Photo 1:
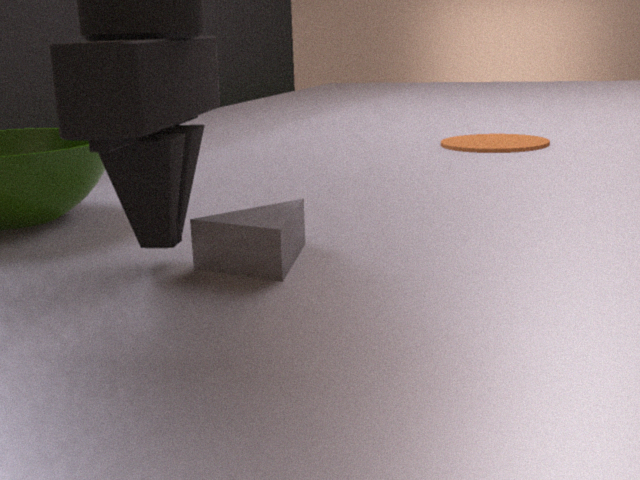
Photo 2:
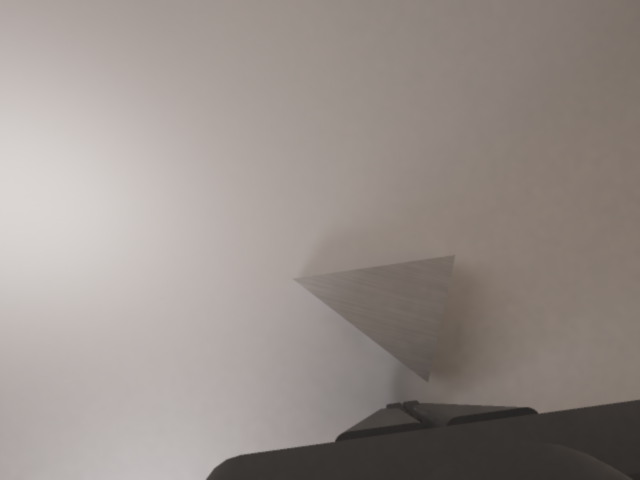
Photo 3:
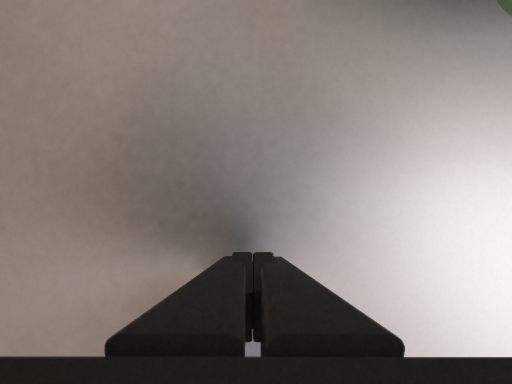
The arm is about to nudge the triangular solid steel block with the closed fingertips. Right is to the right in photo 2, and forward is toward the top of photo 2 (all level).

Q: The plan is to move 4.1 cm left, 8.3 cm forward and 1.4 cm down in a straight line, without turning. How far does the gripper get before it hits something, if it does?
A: About 0.9 cm
